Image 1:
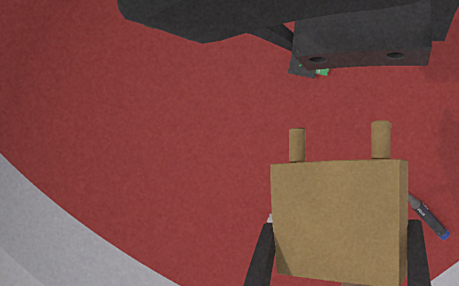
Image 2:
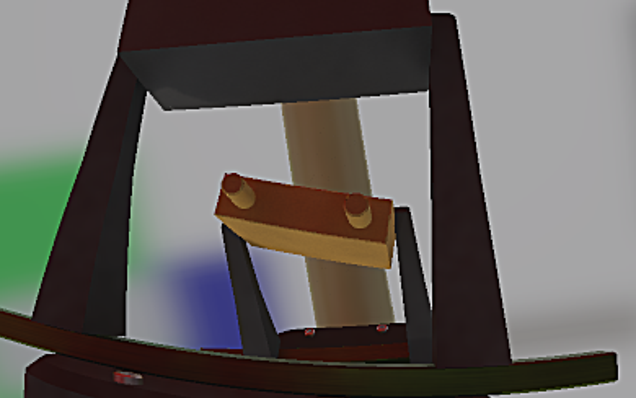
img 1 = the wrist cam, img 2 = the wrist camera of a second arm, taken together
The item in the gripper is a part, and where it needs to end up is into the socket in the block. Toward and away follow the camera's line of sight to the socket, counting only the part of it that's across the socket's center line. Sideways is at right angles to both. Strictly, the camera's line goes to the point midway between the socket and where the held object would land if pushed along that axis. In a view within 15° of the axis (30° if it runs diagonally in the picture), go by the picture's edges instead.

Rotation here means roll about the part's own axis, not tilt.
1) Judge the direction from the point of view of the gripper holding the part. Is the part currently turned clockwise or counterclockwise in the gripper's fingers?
counterclockwise
